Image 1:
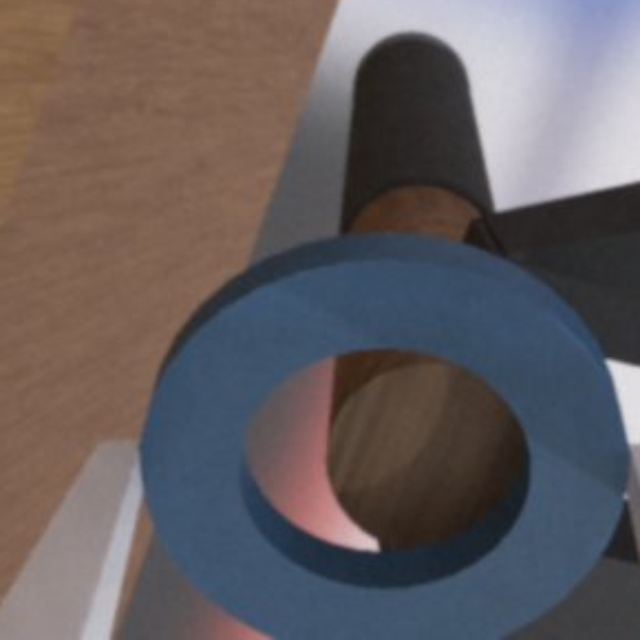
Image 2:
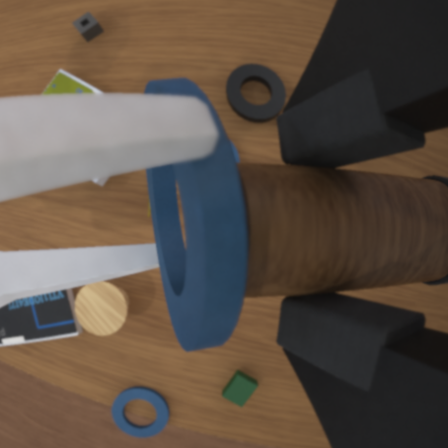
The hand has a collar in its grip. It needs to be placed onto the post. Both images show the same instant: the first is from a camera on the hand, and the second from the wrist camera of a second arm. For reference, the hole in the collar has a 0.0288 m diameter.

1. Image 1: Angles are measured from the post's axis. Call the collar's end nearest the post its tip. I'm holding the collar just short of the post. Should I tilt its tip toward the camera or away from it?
Away from the camera.
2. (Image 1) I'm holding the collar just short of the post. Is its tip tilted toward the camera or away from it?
Toward the camera.
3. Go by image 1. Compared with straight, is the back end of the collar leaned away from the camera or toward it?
Away from the camera
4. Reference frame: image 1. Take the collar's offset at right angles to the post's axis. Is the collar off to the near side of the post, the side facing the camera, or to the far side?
near
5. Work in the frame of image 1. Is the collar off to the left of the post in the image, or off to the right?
It's off to the left.
